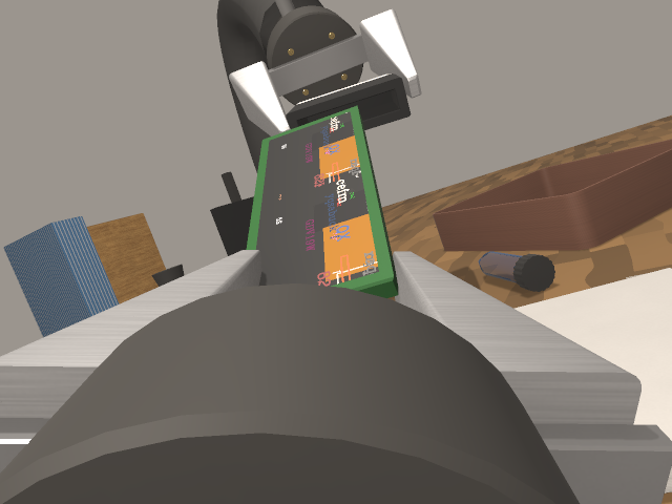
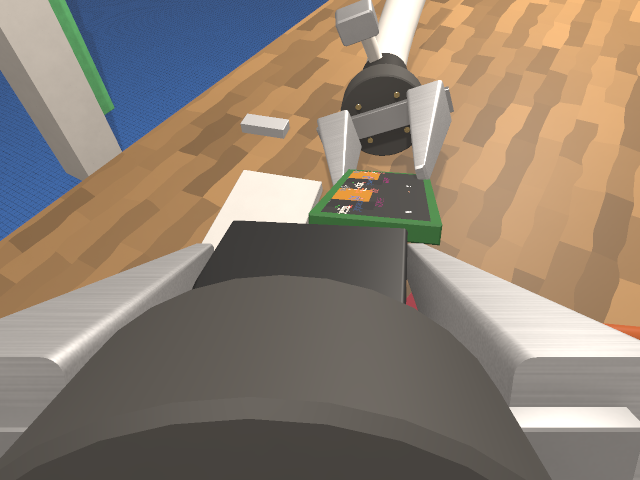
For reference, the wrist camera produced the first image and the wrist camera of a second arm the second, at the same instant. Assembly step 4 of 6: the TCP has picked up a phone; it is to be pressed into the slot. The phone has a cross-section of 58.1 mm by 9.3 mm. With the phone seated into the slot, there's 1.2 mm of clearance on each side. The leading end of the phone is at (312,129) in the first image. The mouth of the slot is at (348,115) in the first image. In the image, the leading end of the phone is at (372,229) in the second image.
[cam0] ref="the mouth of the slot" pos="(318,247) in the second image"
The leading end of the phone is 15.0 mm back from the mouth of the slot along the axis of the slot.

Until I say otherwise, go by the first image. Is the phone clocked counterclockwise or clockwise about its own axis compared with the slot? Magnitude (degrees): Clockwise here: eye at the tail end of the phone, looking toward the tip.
2 deg counterclockwise
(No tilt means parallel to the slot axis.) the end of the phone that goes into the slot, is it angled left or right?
left
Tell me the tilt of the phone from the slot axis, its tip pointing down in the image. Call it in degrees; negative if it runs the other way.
-17
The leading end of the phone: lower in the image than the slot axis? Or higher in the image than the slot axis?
lower
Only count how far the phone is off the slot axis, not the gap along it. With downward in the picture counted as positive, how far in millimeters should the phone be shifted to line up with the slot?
-6.1 mm
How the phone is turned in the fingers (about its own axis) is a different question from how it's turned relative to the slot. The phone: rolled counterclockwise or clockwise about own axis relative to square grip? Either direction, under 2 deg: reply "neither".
counterclockwise
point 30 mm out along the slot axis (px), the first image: (347,122)
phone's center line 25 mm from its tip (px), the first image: (312,150)
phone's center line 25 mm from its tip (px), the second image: (376,215)
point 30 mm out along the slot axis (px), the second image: (329,210)
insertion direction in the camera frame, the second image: [-0.17, 0.56, -0.81]
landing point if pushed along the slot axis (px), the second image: (370,249)
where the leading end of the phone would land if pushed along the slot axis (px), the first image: (314,125)
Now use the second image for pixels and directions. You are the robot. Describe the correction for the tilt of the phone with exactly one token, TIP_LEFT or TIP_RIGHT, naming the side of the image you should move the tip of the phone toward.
TIP_RIGHT
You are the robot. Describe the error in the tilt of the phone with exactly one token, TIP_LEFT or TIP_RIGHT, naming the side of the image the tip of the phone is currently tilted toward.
TIP_LEFT
